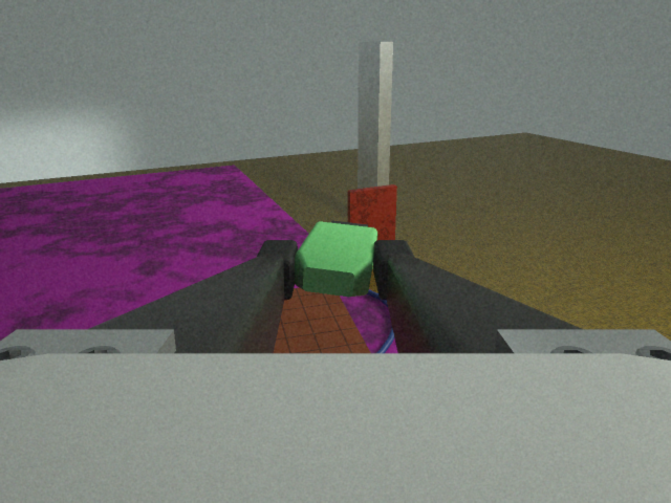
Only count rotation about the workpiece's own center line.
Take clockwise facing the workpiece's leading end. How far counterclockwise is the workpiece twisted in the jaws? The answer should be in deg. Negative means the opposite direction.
5
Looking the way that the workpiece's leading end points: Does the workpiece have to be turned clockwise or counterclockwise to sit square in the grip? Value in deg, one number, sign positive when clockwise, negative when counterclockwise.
-5
